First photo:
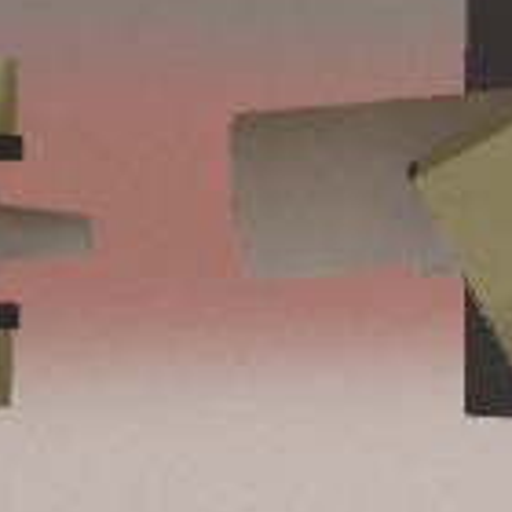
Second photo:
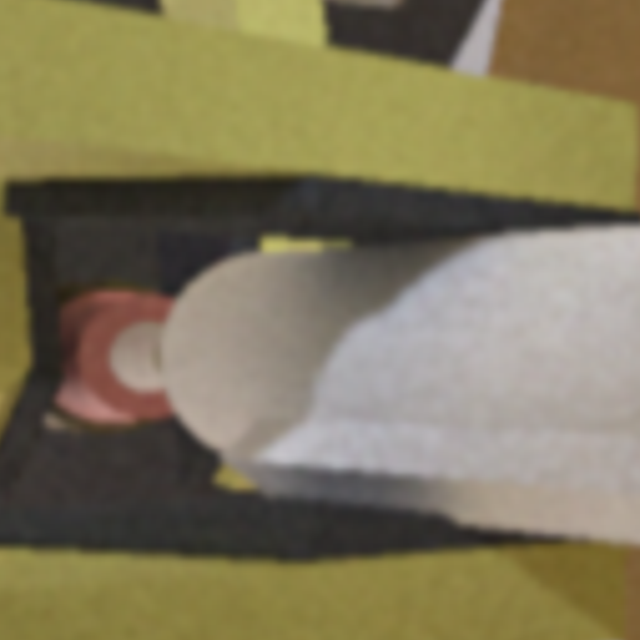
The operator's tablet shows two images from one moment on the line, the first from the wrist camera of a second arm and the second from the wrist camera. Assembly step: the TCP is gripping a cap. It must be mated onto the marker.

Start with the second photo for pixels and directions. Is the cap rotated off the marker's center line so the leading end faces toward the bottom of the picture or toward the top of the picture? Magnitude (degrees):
0°

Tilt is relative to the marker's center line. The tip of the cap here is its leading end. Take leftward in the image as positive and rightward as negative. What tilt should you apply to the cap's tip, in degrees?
-7°

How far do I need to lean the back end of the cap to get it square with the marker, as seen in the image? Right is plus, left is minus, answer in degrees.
-7°

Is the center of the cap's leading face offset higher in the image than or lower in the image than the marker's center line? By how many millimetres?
0.0 mm
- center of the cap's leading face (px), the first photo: [240, 198]
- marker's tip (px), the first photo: [89, 234]
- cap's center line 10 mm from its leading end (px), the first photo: [399, 182]
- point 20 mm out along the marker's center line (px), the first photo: [413, 238]
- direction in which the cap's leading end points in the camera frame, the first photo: [-0.99, 0.10, -0.13]
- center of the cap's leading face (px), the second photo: [271, 356]
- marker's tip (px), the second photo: [176, 357]
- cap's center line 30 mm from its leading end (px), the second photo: [548, 358]
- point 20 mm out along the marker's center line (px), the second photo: [277, 357]
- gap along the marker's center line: 9.2 mm
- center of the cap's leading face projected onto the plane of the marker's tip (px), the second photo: [225, 356]
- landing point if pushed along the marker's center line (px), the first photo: [90, 195]
